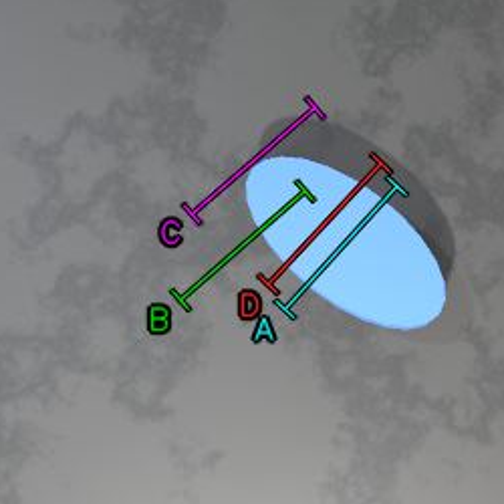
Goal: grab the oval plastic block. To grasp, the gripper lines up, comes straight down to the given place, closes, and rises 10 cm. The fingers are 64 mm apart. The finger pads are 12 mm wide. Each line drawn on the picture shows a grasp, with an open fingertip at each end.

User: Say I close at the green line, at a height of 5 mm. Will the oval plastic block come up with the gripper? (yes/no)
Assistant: no
